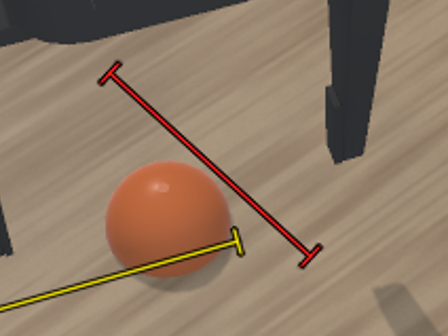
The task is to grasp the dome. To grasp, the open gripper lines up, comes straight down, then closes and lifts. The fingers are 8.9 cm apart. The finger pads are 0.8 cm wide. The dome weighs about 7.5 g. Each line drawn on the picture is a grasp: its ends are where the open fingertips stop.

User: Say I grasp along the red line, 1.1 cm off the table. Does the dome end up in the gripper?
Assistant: No
